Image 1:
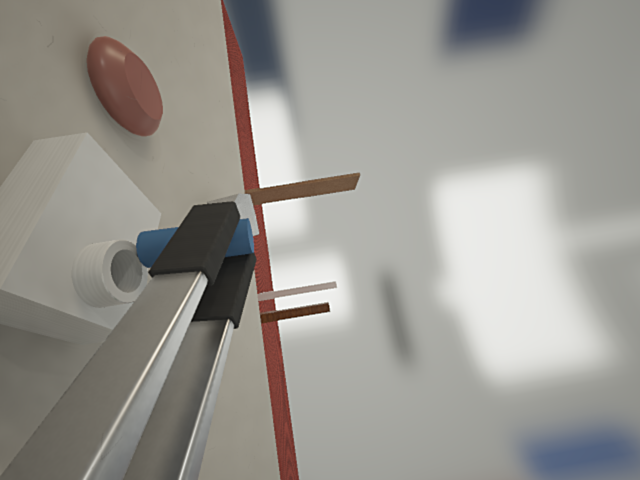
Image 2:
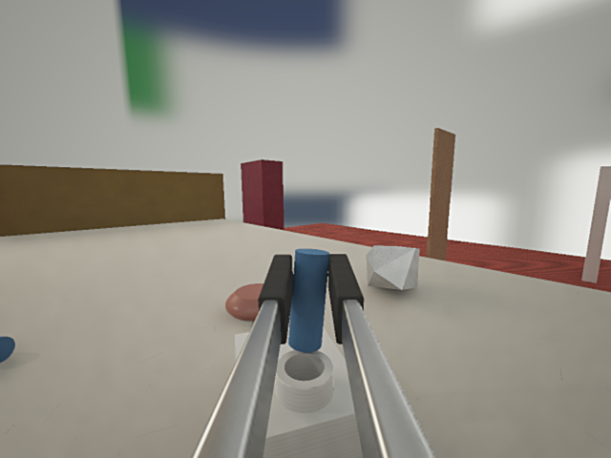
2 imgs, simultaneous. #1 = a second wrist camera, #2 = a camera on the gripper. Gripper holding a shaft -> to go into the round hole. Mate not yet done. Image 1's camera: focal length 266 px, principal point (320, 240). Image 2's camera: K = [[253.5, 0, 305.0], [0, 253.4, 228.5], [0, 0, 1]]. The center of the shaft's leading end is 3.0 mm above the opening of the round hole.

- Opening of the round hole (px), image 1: (127, 270)
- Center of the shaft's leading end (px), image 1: (146, 249)
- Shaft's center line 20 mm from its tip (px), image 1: (191, 243)
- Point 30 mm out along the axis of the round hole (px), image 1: (198, 259)
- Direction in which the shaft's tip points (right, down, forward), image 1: [-0.98, 0.14, -0.13]
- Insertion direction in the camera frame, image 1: [-0.99, 0.16, -0.02]
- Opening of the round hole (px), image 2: (304, 366)
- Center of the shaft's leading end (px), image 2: (304, 343)
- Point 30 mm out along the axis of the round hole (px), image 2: (303, 304)
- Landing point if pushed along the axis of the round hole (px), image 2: (305, 348)
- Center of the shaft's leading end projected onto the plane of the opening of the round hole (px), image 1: (140, 250)
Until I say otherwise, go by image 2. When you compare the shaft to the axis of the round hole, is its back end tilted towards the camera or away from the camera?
Away
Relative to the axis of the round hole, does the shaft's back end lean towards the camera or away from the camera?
Away
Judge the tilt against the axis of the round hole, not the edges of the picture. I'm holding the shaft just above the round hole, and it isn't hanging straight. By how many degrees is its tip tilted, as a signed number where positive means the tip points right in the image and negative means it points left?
-5°
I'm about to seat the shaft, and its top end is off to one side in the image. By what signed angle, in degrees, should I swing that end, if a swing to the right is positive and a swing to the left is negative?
-5°
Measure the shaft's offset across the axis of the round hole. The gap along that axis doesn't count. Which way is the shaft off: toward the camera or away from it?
Away from the camera, 13.1 mm.
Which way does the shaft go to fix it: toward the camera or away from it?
Toward the camera, 13.1 mm.
